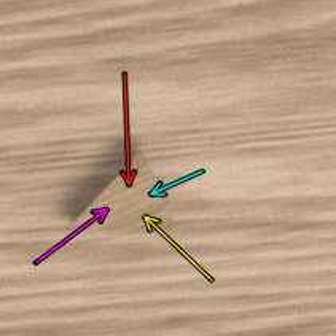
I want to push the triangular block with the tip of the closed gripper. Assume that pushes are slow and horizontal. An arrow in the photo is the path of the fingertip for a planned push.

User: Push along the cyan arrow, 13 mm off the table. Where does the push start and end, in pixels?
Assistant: From (202, 171) to (151, 194)

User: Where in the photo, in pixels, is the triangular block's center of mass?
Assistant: (129, 202)

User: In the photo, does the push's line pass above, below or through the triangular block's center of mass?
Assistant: Through it

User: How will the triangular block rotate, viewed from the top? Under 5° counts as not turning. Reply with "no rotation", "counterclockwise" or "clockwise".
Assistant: no rotation
